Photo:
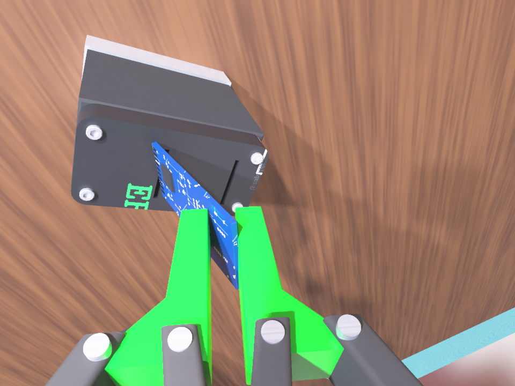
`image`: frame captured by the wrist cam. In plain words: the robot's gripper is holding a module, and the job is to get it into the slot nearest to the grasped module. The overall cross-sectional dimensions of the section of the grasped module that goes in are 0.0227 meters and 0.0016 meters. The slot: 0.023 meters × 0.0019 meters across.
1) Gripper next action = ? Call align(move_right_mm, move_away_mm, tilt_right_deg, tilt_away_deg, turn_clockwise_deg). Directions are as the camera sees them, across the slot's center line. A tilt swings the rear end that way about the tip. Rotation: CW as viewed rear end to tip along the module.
align(0.3, 3.6, -14, 6, 20)
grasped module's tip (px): [159, 169]
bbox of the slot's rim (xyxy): [153, 149, 169, 198]
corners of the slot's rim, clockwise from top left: [164, 149], [169, 149], [157, 198], [153, 198]
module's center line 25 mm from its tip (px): [184, 198]
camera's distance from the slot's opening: 14.1 cm
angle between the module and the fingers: 29 degrees
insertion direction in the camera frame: [-0.31, -0.59, 0.75]
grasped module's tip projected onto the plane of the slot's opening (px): [158, 167]
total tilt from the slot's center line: 16 degrees
